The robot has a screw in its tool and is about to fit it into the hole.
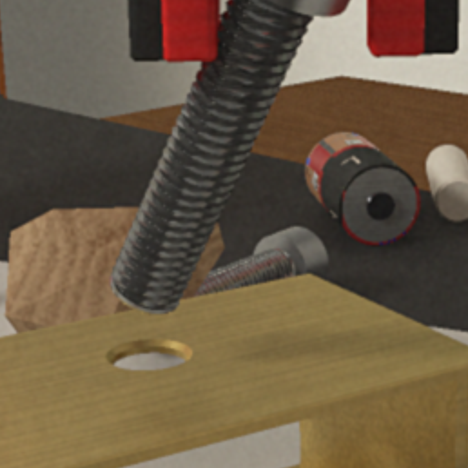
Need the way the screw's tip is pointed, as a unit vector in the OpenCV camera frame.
[-0.37, 0.73, 0.57]
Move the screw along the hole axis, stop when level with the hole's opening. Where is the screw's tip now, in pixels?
[147, 358]
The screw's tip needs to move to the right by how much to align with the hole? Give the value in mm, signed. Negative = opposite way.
0.4
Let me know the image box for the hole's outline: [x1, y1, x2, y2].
[111, 341, 186, 368]
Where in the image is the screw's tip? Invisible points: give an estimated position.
[143, 291]
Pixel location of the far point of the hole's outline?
[148, 341]
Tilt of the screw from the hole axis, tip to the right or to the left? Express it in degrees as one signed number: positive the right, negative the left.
-22
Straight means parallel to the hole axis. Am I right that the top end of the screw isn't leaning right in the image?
No
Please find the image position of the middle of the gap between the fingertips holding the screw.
[293, 54]
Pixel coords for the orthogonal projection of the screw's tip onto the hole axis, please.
[145, 287]
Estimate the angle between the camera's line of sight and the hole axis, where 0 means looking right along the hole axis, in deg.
69
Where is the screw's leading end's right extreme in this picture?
[177, 300]
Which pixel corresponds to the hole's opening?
[149, 354]
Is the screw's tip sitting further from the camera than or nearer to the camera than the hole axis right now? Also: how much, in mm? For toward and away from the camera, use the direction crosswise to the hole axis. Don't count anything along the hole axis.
1.9 mm nearer
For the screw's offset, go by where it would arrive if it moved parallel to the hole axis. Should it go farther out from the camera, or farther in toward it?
Farther out from the camera, 1.9 mm.
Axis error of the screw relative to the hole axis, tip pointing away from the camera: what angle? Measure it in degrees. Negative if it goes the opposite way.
20
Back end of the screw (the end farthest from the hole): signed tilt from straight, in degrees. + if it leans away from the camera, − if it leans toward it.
-20°
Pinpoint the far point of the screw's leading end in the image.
[146, 271]
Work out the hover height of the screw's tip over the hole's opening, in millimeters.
11.3
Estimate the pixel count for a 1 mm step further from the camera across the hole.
2.2
